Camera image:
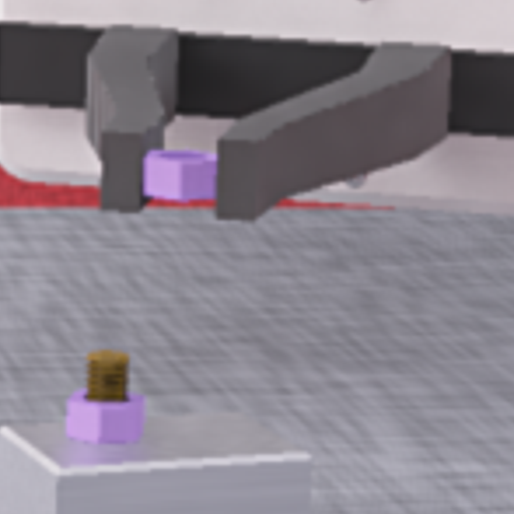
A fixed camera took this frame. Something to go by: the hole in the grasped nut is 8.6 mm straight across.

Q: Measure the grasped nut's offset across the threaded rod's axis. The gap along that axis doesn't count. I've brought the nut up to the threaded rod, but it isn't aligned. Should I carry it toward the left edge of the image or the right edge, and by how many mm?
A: The left edge, 11.9 mm

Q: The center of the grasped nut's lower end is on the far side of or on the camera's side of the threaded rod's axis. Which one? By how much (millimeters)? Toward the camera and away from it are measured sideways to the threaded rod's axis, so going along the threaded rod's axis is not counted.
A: Can't tell exactly from this view: somewhere between 4.0 mm to the camera's side and 8.0 mm to the far side. A closer look or another angle would help.
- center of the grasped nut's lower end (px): [182, 193]
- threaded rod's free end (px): [108, 354]
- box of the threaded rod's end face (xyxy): [86, 350, 129, 359]
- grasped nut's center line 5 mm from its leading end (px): [183, 165]
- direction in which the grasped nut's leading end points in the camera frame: [-0.04, 0.99, 0.15]
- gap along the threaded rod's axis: 29.8 mm
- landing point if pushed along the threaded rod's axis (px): [175, 358]
